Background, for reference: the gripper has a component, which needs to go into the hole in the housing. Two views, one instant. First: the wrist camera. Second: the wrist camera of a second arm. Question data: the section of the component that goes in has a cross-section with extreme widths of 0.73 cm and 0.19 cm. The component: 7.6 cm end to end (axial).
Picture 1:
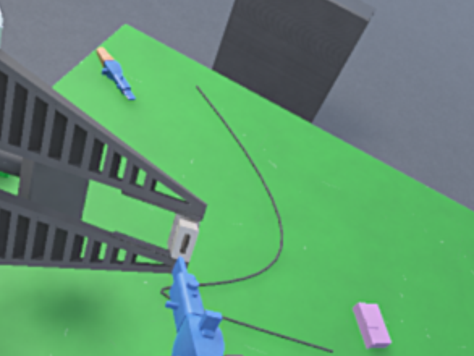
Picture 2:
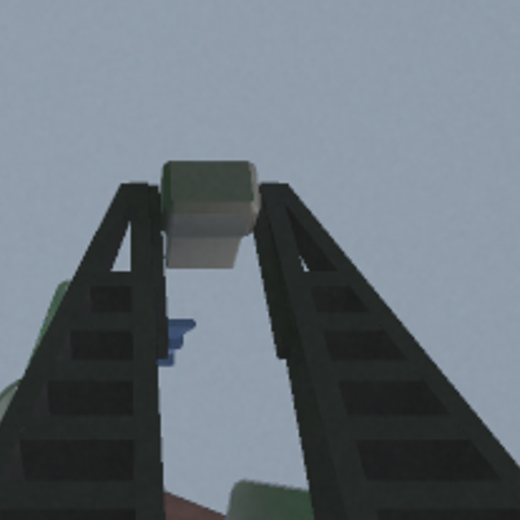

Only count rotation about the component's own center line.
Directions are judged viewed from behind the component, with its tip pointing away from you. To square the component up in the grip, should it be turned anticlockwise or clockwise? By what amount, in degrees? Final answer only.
Anticlockwise, 20°
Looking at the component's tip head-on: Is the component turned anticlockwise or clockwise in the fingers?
Anticlockwise
